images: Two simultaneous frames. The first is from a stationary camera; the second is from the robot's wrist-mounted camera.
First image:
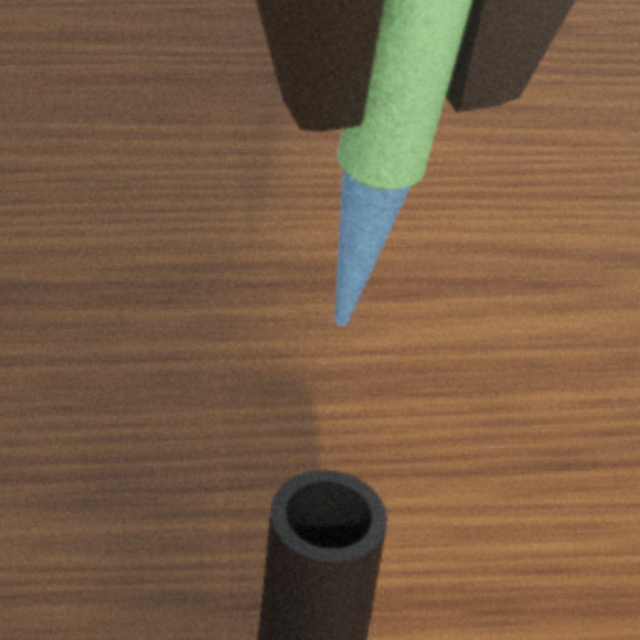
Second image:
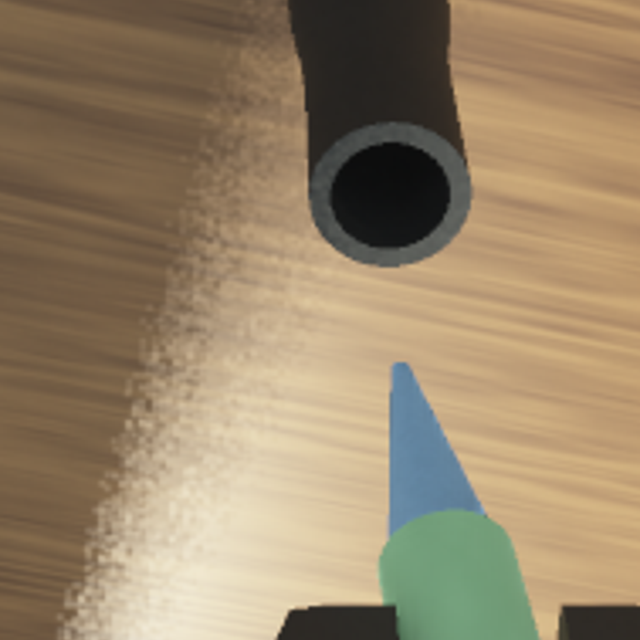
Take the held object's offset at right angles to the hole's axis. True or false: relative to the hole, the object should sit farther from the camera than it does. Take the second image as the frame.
True
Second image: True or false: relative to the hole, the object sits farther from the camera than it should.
False
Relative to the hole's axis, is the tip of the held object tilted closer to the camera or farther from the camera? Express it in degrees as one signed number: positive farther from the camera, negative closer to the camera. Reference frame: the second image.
-3
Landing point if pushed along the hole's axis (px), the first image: (317, 506)
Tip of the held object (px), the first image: (341, 321)
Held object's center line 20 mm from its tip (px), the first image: (371, 200)
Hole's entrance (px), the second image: (390, 196)
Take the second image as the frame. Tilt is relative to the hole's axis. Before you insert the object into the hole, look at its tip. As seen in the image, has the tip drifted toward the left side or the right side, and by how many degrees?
The left side, 4 degrees
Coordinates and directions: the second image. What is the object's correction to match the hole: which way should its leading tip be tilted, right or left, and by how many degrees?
Right, 4 degrees
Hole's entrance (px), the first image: (328, 514)
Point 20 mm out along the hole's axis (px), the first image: (342, 416)
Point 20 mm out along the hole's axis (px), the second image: (401, 294)
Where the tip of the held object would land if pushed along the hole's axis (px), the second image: (380, 180)
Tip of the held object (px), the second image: (400, 369)
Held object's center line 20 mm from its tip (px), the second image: (434, 514)
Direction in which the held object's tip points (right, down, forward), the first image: [-0.14, 0.78, 0.60]
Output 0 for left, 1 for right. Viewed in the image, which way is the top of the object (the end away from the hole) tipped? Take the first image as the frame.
1
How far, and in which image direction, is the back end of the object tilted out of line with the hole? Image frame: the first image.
5° to the right
